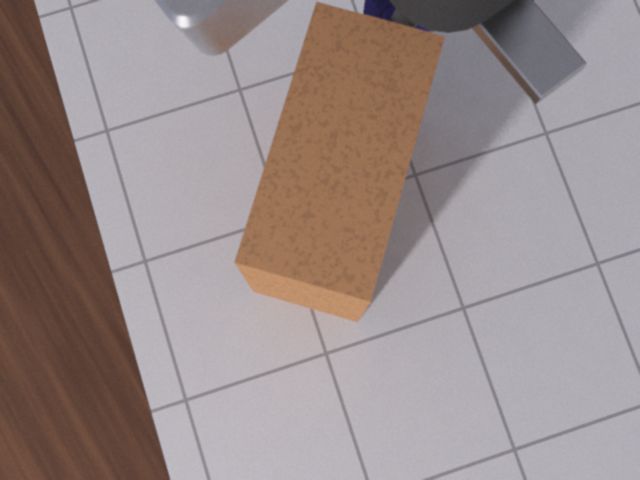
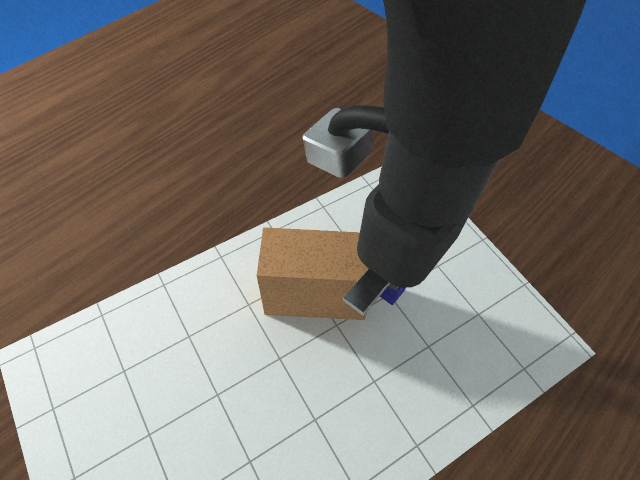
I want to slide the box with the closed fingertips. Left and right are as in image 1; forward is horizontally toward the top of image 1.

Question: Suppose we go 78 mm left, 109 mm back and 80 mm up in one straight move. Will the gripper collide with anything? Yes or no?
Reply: Yes
